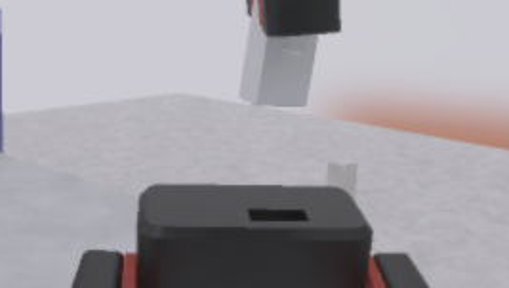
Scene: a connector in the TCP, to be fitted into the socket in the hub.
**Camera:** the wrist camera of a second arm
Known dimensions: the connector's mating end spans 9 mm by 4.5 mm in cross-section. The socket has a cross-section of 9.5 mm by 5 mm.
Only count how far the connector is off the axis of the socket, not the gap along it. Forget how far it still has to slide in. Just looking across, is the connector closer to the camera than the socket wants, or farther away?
closer
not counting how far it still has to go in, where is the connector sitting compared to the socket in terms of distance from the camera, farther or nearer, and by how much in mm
nearer, 7.2 mm
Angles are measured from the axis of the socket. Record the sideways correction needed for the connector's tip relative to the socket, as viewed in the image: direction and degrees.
Right, 6°
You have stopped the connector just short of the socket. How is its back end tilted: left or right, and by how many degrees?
Right, 6°
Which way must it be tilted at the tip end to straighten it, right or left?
right
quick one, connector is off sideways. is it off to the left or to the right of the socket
to the left
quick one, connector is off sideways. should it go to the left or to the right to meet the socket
to the right
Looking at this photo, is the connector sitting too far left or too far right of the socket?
It's sitting too far left.
